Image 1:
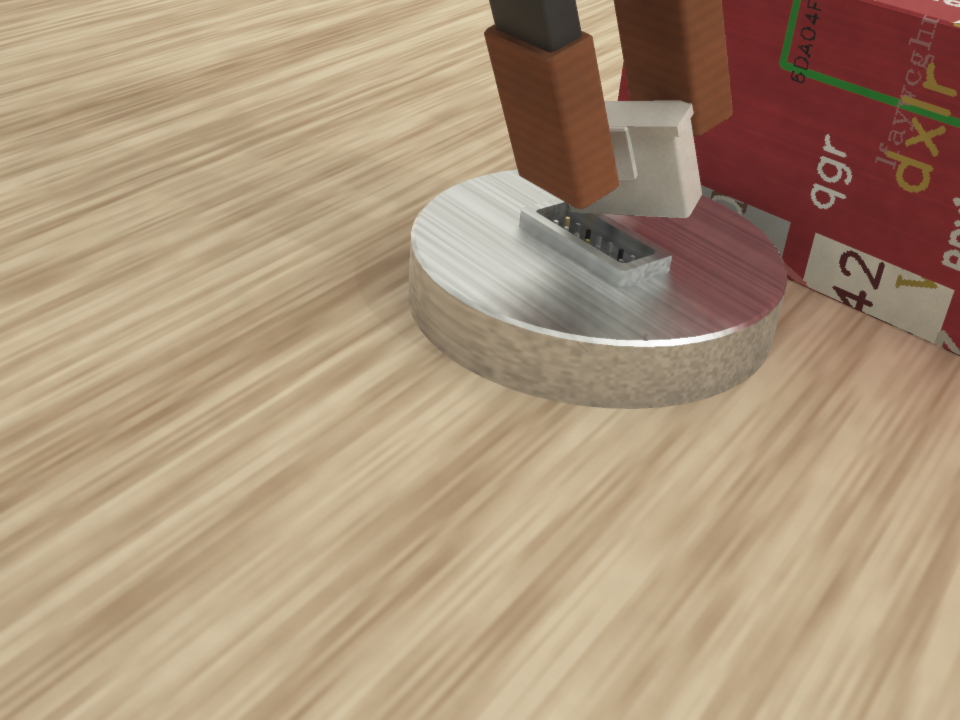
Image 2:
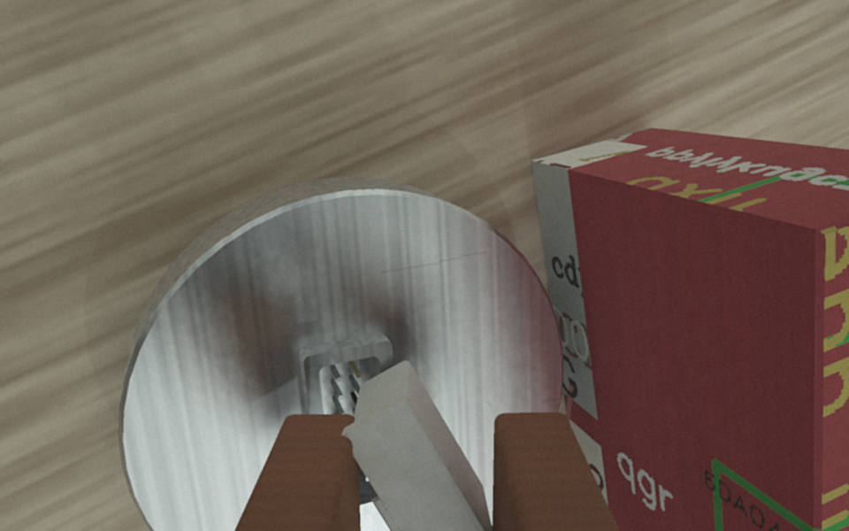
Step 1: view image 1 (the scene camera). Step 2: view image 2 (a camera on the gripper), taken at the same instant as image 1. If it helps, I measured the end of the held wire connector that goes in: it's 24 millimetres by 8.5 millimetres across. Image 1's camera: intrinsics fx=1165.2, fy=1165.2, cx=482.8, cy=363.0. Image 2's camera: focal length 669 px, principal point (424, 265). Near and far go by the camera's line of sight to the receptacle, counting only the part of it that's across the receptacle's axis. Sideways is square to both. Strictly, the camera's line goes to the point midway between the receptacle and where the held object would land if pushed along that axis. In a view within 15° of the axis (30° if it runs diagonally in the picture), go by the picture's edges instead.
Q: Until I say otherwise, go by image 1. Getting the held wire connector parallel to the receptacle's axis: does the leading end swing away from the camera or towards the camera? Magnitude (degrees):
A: 8° towards
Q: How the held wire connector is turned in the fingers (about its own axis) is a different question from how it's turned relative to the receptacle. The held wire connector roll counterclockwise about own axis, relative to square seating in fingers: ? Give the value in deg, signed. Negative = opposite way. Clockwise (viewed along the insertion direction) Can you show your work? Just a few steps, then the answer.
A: Across its leading end, its midline runs from (578, 201) to (696, 206)
Square in the fingers, that would run from (596, 185) to (678, 223)
So it's rolled about 29° counterclockwise
So: 29
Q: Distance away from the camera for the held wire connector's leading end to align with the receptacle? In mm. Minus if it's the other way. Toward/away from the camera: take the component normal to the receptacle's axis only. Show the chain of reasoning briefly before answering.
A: Image 1: leading end at (635, 203), receptacle at (594, 231)
Image 2: leading end at (422, 437), receptacle at (356, 435)
Let g be the gap along the axis, d the offset away from image 1's camera, and s the offset to the right in image 1
s ≈ 6.8 mm
In image 1 it looks 6.1 mm out along the axis: 0.9 g + 0.44 d - 0.01 s = 6.1
In image 2 it looks 8.6 mm across the axis (right is positive): 0.91 d + 0.42 s = 8.6
Solving: g = 3.8 mm, d = 6.3 mm
So: -6.3
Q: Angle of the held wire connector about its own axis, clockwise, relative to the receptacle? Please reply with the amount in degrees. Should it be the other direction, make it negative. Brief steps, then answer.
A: Across its leading end, its midline runs from (578, 201) to (696, 206)
Matched to the receptacle, that would run from (593, 187) to (681, 221)
So it's rolled about 25° counterclockwise
So: -25
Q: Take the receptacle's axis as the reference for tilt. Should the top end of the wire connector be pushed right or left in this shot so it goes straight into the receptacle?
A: Right.
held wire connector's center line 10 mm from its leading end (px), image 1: (626, 157)
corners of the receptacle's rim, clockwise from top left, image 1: (533, 210), (569, 200), (658, 252), (622, 264)
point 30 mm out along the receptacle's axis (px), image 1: (617, 75)
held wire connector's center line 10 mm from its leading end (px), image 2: (423, 468)
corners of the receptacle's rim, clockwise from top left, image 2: (318, 367), (379, 355), (391, 497), (334, 512)
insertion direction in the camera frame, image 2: [-0.33, -0.26, 0.91]
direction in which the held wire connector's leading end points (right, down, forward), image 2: [-0.02, -0.16, 0.99]
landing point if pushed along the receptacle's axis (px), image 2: (414, 425)
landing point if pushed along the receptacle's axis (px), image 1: (632, 221)
